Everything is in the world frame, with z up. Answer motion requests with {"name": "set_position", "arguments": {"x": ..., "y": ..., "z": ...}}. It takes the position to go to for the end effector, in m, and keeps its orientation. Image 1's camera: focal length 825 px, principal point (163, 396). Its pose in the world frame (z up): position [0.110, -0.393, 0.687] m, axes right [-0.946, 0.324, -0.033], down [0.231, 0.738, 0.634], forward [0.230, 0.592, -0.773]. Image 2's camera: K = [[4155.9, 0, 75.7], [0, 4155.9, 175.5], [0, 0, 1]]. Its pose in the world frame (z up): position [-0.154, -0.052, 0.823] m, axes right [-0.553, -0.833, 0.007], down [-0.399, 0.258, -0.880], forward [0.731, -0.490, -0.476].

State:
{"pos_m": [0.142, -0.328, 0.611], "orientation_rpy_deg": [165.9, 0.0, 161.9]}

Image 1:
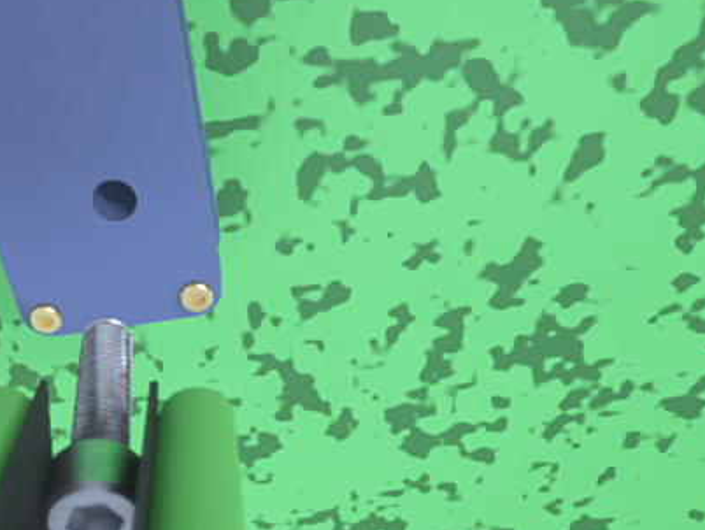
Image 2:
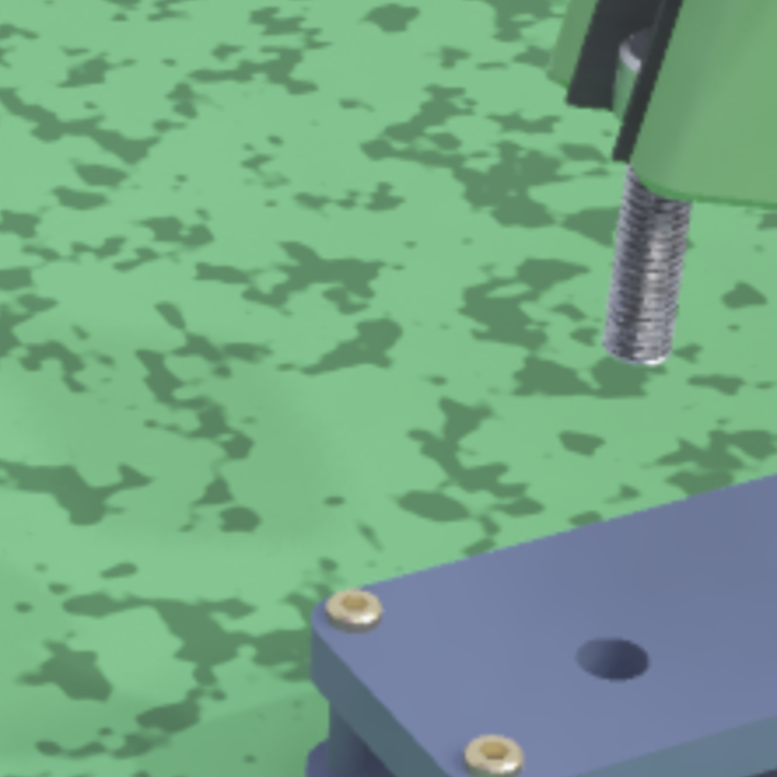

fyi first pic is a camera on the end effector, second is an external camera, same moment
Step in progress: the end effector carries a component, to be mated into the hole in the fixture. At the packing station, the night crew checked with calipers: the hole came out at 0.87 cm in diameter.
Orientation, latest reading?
[165.9, 0.0, 161.9]

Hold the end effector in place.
{"name": "set_position", "arguments": {"x": 0.142, "y": -0.328, "z": 0.611}}
